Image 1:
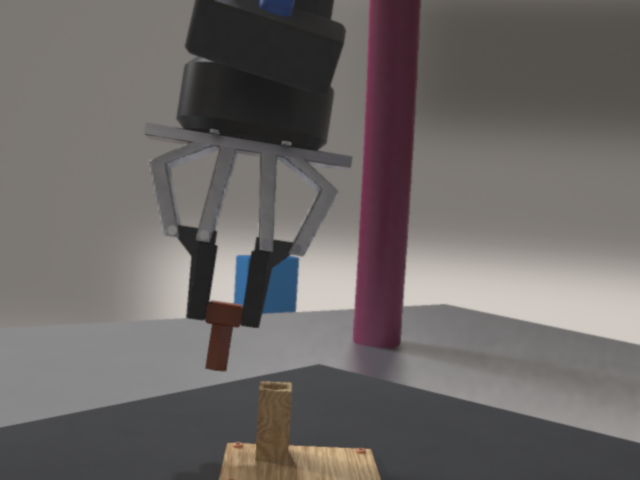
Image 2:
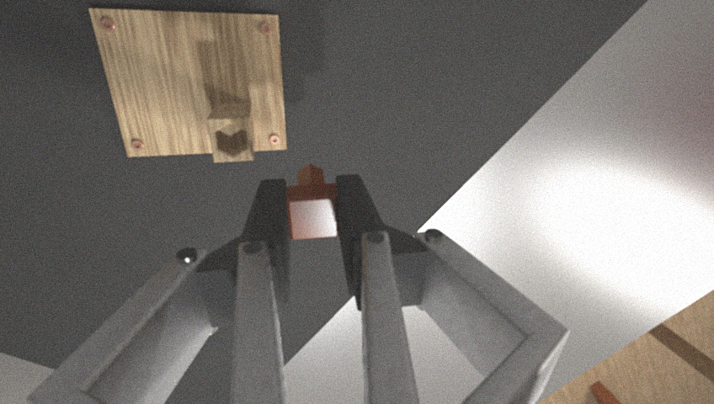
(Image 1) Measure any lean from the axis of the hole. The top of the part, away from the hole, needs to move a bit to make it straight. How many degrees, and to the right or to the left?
5° to the left
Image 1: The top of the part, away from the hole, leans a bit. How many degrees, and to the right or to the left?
5° to the right
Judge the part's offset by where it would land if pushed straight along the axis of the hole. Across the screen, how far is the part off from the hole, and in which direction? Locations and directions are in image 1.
29.2 mm to the left
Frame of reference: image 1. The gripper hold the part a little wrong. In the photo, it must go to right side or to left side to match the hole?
Right side
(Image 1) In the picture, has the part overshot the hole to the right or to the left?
It has overshot to the left.
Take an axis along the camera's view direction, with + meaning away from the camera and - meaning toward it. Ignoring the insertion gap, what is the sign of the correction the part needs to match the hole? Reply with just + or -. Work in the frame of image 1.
-
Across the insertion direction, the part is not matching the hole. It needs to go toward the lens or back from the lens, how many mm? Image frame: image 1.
Toward the lens, 16.9 mm.
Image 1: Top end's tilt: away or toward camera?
away
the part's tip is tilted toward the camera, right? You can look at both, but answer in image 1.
yes
